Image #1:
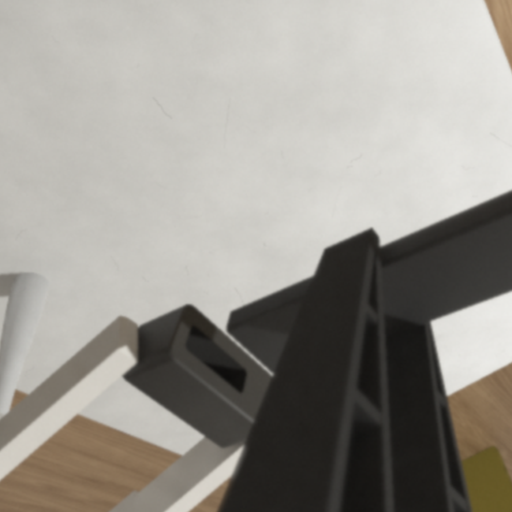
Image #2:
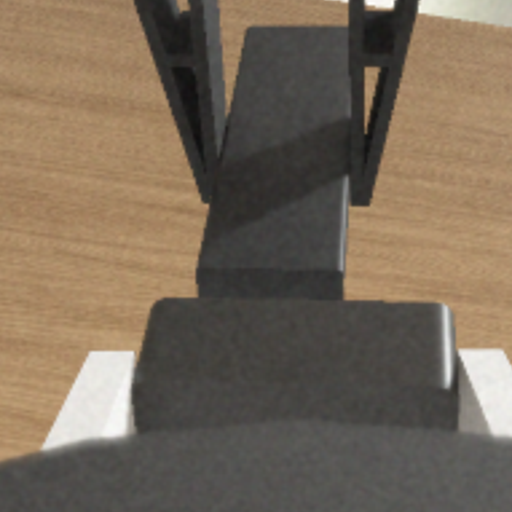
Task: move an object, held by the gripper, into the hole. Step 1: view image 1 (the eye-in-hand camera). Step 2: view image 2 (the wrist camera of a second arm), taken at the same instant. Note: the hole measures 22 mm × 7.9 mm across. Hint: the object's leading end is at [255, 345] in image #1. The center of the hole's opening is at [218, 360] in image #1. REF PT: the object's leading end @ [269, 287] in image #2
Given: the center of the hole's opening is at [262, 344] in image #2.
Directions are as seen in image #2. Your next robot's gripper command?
It's lined up and straight, so guide it straight in.

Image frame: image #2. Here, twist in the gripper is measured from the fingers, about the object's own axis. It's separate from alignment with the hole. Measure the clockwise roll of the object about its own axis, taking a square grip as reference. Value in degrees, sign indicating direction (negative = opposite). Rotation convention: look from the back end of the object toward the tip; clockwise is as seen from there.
0

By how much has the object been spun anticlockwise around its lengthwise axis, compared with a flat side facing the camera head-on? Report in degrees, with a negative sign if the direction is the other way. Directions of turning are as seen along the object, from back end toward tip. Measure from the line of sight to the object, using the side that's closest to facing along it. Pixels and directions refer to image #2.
-8
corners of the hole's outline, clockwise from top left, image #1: [192, 322], [248, 371], [242, 395], [183, 347]
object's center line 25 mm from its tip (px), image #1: [341, 311]
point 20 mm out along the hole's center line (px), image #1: [281, 334]
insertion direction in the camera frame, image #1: [-0.88, 0.36, 0.32]
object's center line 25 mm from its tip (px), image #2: [282, 187]
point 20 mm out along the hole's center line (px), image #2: [274, 253]
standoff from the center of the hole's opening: 12 mm
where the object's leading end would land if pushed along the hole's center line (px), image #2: [262, 344]
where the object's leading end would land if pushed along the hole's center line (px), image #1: [218, 360]
